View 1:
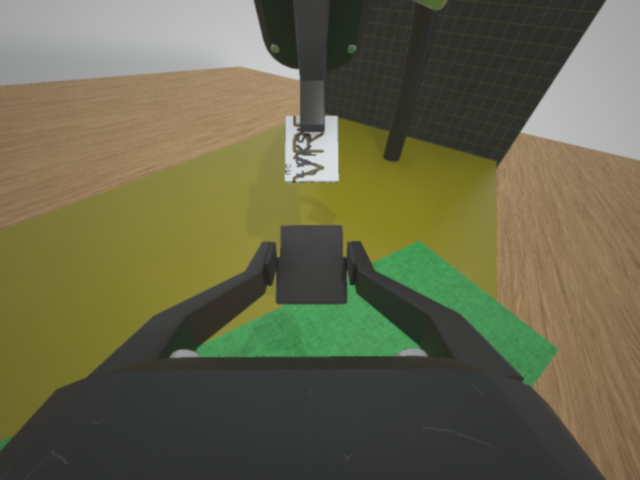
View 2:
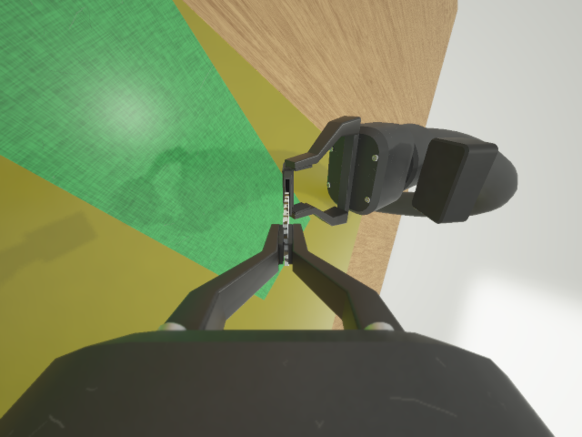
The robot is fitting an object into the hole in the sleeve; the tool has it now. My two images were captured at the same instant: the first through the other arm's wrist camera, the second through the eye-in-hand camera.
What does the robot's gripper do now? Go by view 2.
It's lined up and straight, so guide it straight in.
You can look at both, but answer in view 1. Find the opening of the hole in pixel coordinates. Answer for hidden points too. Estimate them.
(311, 226)
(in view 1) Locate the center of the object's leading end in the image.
(311, 182)
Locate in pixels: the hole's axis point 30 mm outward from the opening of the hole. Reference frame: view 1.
(311, 162)
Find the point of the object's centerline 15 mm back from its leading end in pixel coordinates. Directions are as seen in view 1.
(311, 151)
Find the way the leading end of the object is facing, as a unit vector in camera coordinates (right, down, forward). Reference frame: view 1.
[0.00, 0.99, -0.13]
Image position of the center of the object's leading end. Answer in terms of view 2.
(287, 211)
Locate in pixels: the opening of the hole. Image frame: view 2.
(287, 197)
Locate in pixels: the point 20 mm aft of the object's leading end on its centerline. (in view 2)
(286, 230)
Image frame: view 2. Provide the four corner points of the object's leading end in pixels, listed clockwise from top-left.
(285, 192), (288, 192), (289, 229), (285, 229)
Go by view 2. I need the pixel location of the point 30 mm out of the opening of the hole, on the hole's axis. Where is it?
(286, 220)
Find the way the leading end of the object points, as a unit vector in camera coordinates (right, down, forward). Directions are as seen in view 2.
[0.00, -0.49, 0.87]
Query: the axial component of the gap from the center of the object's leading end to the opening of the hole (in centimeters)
2.04
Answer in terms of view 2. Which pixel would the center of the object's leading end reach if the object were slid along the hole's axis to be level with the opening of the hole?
(287, 197)
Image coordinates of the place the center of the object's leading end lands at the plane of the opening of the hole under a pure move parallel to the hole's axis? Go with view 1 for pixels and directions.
(311, 226)
